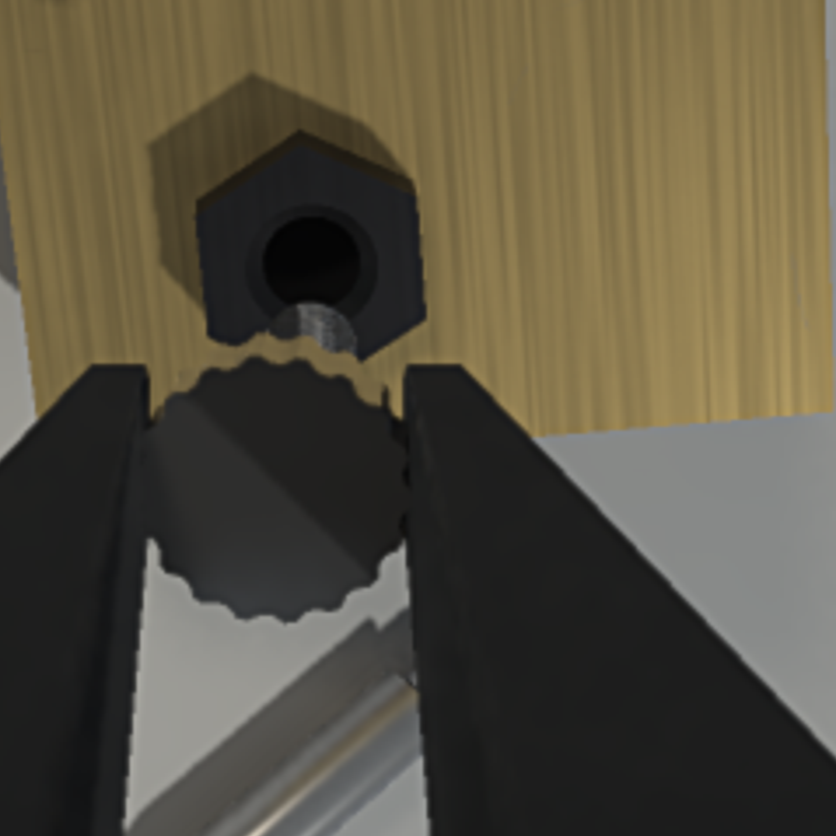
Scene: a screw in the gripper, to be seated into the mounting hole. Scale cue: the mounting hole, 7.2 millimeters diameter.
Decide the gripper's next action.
Swing the screw's rear end 4° to the right and 6° away from the viewer, pivoting on its tip. Then push it straight in.

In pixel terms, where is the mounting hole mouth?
x=311, y=268

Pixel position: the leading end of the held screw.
x=310, y=345

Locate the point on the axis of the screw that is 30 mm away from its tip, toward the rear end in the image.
x=273, y=485

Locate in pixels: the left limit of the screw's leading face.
x=265, y=347

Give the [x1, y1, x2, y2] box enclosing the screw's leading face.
[265, 302, 355, 388]

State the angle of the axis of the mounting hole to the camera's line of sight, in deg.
18°

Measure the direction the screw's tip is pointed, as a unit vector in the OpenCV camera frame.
[0.08, -0.19, 0.98]

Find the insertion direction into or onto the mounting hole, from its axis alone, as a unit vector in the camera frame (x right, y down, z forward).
[0.00, -0.28, 0.96]

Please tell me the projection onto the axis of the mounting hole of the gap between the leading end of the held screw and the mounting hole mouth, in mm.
17.0 mm

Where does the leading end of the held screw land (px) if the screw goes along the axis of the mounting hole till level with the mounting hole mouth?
x=306, y=267
